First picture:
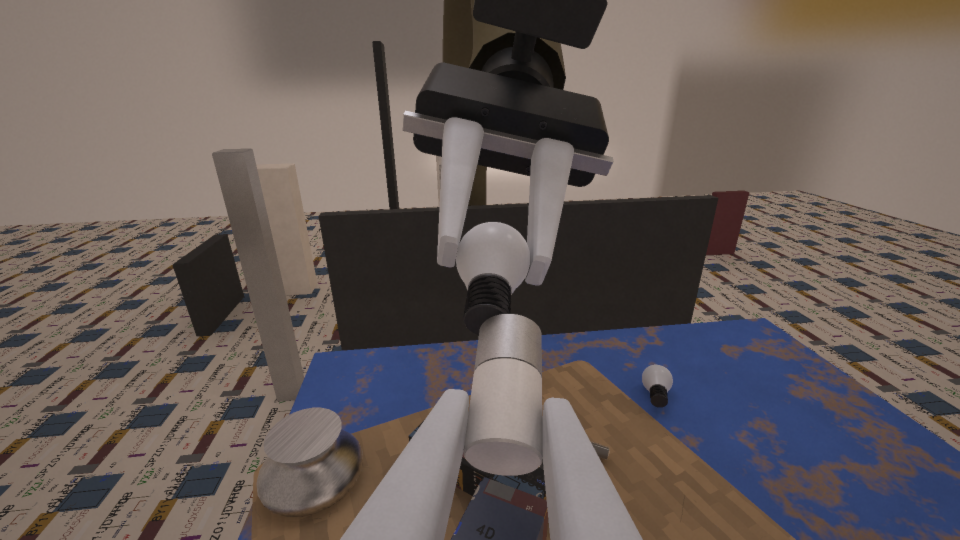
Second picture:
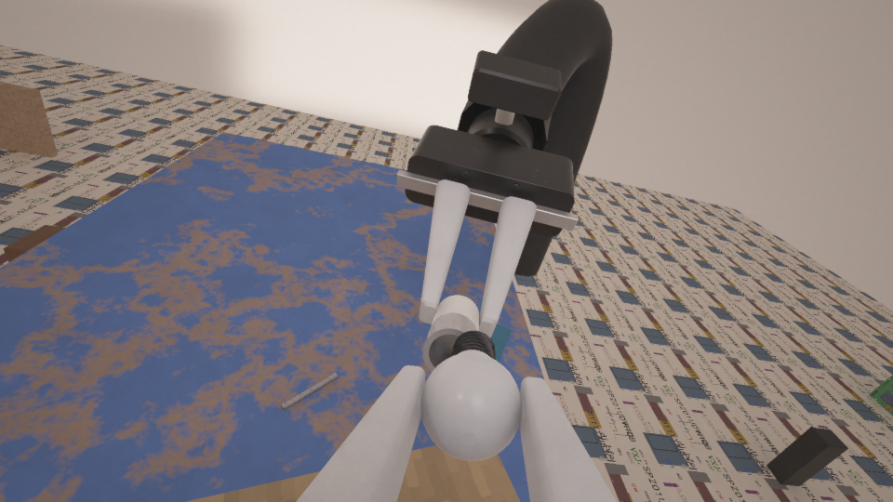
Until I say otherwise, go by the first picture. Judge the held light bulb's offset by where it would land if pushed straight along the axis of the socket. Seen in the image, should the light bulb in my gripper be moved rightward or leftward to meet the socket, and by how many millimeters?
Rightward, 8.9 mm

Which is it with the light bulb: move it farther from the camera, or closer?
Move it farther from the camera, 5.1 mm.

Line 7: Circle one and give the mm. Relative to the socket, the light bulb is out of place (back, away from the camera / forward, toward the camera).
Forward, toward the camera, 5.1 mm

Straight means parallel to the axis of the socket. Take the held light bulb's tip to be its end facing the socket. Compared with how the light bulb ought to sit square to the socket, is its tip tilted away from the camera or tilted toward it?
Toward it

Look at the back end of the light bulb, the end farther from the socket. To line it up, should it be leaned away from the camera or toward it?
Toward it
